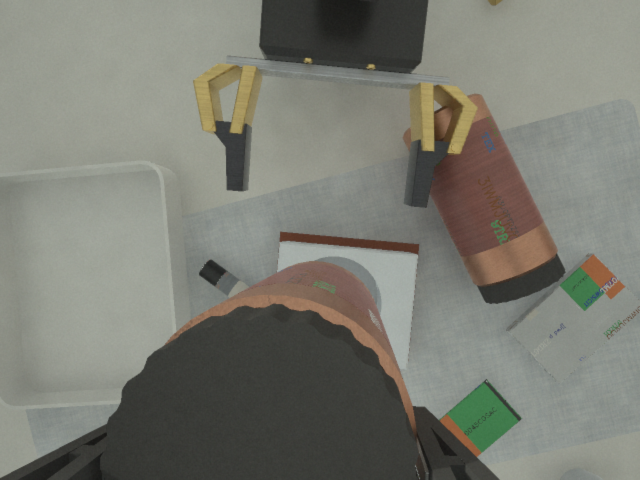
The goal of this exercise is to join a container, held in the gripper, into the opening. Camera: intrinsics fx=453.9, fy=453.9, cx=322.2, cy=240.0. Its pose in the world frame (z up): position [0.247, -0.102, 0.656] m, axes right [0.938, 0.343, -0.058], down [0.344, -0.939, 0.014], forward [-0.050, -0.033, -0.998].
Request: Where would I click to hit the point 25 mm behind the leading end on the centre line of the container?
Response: (310, 337)
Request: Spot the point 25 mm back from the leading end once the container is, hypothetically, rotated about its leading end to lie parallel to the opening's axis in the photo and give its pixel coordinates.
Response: (310, 337)
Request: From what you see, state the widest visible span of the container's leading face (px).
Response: 119
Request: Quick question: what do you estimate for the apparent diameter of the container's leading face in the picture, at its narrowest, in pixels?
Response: 116
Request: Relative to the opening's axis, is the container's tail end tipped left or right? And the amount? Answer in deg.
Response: 0.1° left
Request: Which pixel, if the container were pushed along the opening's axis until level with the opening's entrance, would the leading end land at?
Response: (325, 296)
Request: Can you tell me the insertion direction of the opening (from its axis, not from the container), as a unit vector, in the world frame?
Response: [0.00, 0.00, -1.00]
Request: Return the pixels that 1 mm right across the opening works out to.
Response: 1.6
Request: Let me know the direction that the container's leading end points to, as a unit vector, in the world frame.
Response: [0.00, 0.00, -1.00]
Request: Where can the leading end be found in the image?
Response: (315, 324)
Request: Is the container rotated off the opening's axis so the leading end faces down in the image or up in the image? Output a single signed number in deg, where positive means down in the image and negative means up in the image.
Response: -0.1
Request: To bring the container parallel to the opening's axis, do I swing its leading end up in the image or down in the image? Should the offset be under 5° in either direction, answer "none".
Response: none
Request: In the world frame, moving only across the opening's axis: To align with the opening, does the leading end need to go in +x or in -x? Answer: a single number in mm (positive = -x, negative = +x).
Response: -6.3
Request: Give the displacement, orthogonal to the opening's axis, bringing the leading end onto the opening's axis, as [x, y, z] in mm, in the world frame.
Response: [6.3, -2.2, 0.0]
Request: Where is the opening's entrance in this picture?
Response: (333, 303)
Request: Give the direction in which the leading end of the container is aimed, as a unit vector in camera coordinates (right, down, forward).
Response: [0.06, -0.02, 1.00]
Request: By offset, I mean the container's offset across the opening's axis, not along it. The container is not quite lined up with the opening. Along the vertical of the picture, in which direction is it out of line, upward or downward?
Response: Upward
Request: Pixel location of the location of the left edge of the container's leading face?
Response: (256, 323)
